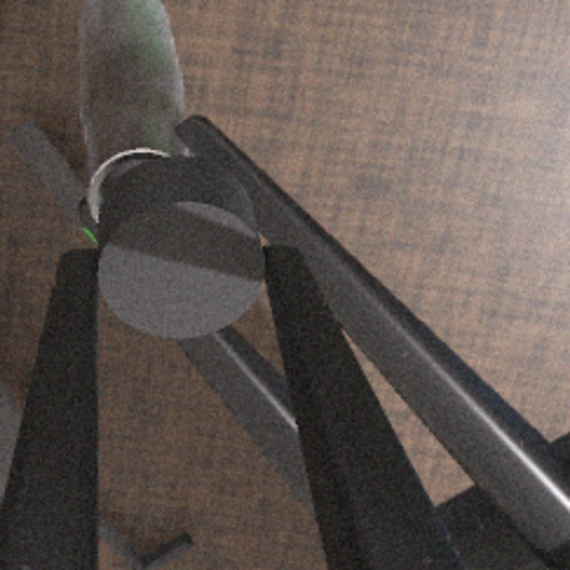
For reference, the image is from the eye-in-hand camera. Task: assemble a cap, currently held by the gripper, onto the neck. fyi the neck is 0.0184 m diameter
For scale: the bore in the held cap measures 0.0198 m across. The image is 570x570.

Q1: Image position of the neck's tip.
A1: x=141, y=199
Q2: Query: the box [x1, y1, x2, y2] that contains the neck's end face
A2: [87, 150, 196, 245]
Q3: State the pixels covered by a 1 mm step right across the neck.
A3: 5.9
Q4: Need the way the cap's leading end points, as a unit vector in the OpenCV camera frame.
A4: [-0.01, -0.53, 0.85]
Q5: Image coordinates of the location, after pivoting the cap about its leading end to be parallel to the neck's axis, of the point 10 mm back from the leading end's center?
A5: x=180, y=255
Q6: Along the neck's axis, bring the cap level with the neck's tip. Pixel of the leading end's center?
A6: x=170, y=190
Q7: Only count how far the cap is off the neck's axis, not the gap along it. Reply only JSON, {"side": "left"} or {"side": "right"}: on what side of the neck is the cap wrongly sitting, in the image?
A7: {"side": "right"}
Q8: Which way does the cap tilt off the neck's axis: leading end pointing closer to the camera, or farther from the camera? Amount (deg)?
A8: 2 degrees closer
